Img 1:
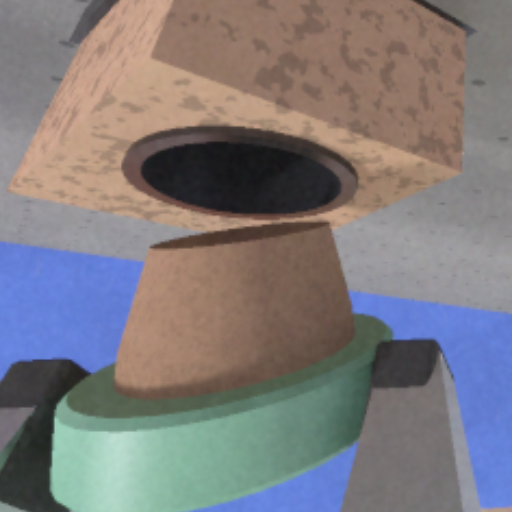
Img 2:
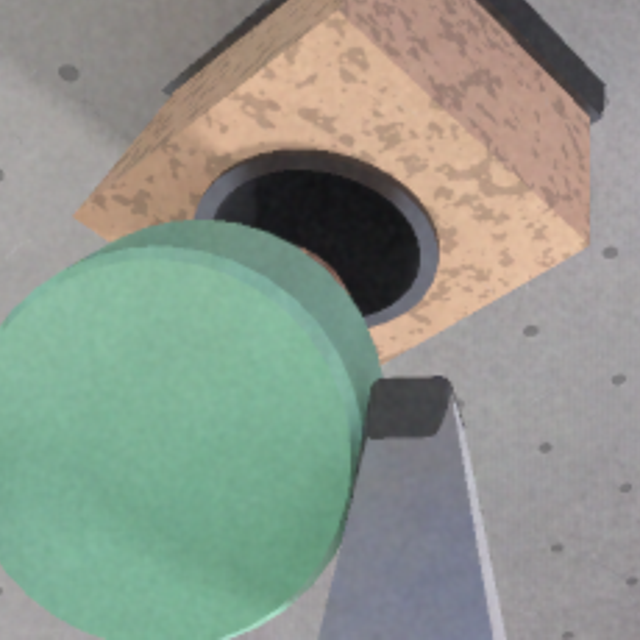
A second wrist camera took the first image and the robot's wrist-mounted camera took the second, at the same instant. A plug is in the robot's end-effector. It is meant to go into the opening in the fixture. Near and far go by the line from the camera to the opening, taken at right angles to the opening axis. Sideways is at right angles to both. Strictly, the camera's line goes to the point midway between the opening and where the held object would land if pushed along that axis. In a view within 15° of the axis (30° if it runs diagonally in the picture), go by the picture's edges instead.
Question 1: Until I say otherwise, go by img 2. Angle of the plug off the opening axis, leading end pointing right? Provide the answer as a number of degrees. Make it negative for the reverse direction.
+12
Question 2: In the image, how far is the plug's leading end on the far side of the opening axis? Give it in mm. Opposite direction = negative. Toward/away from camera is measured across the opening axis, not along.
+6
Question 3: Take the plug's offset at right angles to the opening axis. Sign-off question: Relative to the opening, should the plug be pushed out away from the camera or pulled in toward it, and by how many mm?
In toward the camera, 6 mm
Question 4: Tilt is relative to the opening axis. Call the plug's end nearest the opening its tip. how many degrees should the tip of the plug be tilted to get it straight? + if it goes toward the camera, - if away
+23°
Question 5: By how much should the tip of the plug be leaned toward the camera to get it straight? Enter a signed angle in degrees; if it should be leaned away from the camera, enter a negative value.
23°
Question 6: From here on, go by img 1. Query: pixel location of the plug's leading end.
[244, 233]
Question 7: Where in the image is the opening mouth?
[246, 182]
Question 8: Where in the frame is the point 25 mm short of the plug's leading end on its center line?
[243, 414]
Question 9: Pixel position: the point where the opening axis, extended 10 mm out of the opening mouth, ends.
[231, 243]
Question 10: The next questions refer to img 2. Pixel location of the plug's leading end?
[269, 327]
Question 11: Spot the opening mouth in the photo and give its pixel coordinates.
[316, 249]
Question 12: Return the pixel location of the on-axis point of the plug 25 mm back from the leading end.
[166, 442]
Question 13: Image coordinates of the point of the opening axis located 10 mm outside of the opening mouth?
[293, 306]
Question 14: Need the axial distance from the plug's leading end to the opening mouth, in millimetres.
10 mm
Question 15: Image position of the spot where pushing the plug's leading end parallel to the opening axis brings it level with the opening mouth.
[294, 269]
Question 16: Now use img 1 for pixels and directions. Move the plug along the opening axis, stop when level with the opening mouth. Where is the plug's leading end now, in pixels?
[260, 171]
